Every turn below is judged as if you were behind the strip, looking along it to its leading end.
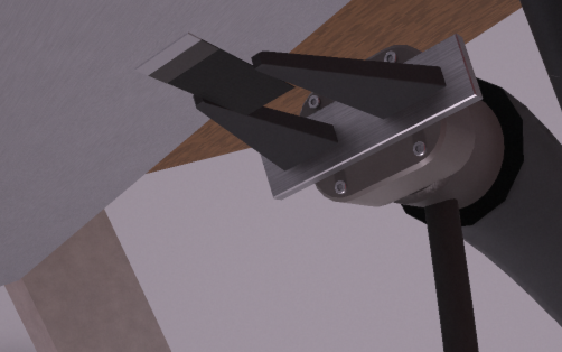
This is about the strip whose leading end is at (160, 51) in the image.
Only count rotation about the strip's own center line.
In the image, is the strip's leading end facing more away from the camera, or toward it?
Toward
